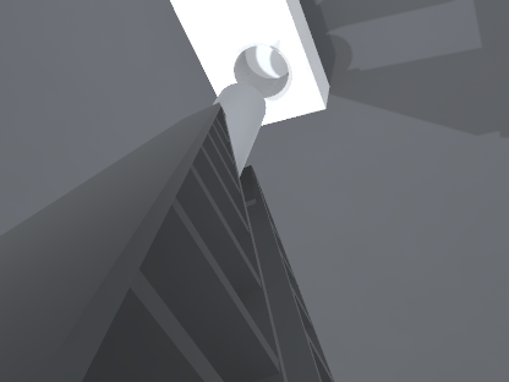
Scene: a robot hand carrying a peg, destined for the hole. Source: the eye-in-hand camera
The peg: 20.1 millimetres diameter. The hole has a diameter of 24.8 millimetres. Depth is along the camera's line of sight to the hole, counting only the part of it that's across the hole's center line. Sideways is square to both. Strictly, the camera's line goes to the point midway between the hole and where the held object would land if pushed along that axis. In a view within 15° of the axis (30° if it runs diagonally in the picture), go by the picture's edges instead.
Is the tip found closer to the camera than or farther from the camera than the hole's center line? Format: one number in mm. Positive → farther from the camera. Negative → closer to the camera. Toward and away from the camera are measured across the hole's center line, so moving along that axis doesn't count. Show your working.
Tip at (241, 106), hole at (259, 74)
Gap along the axis ≈ 23.4 mm
Pushed straight in, it lands at (254, 81)
Its miss has a component of 8.5 px farther from the camera
Scale that way ≈ 2.03 px/mm
Offset = 8.5 / 2.03 = 4.2 mm
Answer: 4.2
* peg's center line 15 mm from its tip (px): (231, 125)
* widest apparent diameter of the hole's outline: 56 px
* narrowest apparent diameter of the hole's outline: 51 px
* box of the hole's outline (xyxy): [232, 47, 287, 99]
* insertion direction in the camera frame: [0.29, -0.53, 0.79]
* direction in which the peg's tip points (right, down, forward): [0.29, -0.53, 0.79]
